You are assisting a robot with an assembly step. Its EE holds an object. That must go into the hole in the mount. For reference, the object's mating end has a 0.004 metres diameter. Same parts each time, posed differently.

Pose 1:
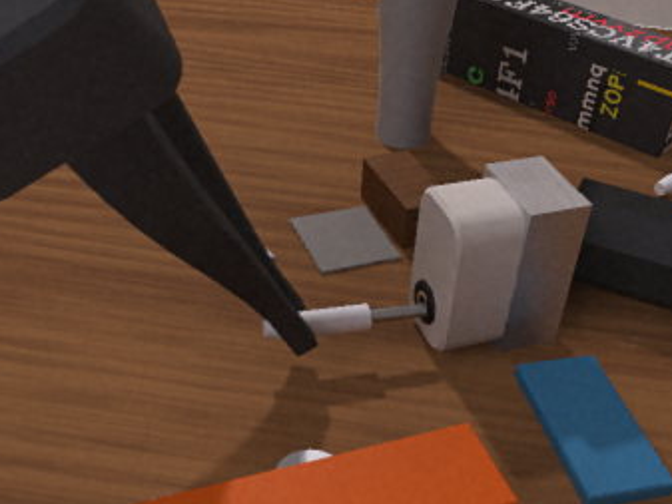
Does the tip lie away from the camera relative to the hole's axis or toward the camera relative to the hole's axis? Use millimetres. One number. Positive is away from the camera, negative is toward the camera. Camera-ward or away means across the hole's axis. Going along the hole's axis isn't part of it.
-2.9

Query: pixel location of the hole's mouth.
(422, 302)

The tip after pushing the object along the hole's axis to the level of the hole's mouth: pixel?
(427, 309)

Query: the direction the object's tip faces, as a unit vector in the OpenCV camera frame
[0.97, -0.12, 0.23]

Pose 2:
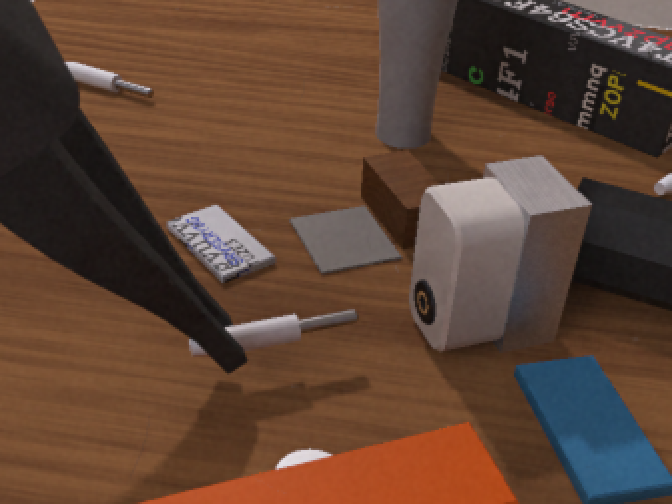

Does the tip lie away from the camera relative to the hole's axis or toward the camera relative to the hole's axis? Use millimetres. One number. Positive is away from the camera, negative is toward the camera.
0.0

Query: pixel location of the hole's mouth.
(422, 302)

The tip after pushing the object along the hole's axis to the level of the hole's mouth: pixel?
(422, 302)

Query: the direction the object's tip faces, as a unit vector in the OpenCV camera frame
[0.94, -0.19, 0.30]

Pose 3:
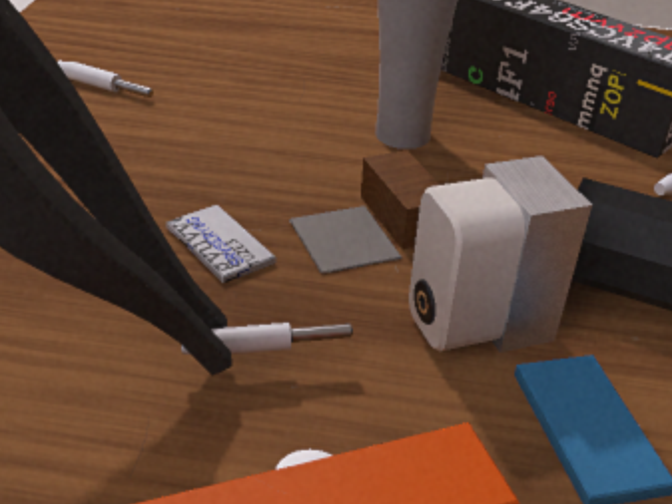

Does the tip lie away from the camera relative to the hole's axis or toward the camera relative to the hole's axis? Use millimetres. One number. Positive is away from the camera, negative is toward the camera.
-1.3

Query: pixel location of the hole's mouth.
(422, 302)

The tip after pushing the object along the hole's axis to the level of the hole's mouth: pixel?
(426, 315)

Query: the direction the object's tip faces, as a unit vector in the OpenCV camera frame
[0.98, -0.09, 0.17]

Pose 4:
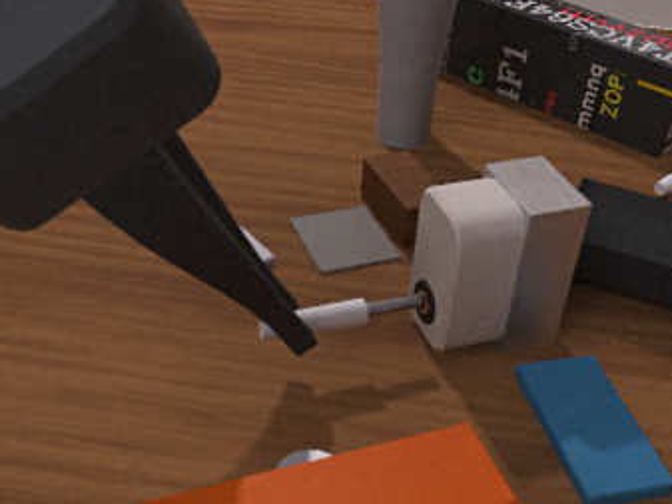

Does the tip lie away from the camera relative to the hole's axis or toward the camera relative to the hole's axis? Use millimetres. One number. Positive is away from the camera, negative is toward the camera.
-4.2

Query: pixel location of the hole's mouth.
(422, 302)

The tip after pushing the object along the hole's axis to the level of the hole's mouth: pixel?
(427, 298)

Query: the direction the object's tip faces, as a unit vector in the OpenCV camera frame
[0.94, -0.19, 0.30]

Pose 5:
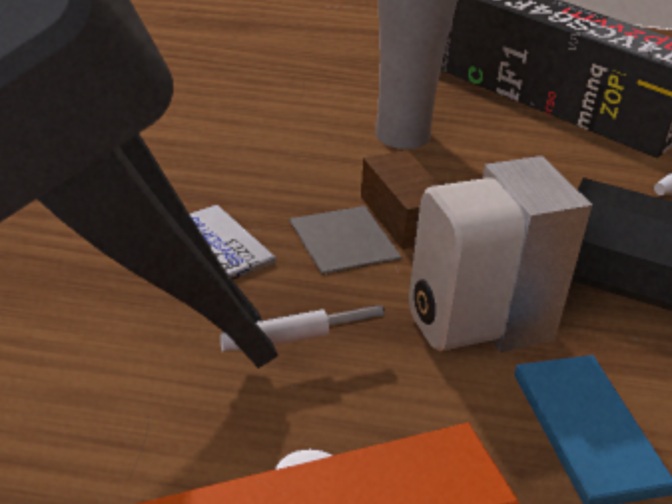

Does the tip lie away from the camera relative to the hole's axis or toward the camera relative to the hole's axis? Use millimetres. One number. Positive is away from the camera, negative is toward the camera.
0.2

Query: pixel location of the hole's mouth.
(422, 302)

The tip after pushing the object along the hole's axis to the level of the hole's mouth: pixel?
(422, 303)

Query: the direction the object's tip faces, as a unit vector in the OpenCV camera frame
[0.93, -0.19, 0.30]

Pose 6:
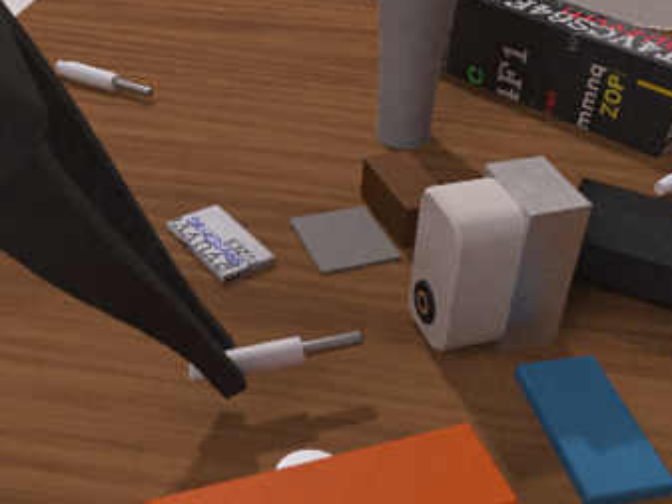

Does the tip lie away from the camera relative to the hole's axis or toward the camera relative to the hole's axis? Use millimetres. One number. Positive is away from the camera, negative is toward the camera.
-8.3

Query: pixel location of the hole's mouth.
(422, 302)

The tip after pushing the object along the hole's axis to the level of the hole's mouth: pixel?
(437, 322)

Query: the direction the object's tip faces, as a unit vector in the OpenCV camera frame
[0.94, -0.19, 0.30]

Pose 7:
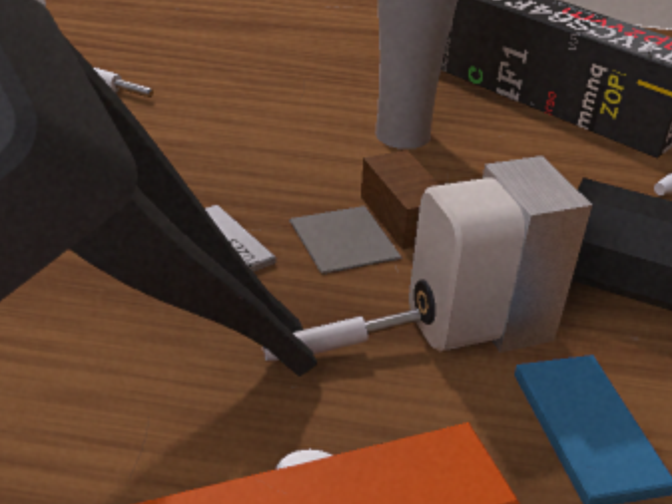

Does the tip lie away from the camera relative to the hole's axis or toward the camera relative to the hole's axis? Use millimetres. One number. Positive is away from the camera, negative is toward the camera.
2.8

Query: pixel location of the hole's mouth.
(422, 302)

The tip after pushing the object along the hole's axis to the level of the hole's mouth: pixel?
(421, 314)

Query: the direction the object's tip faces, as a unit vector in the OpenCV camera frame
[0.95, -0.23, 0.20]
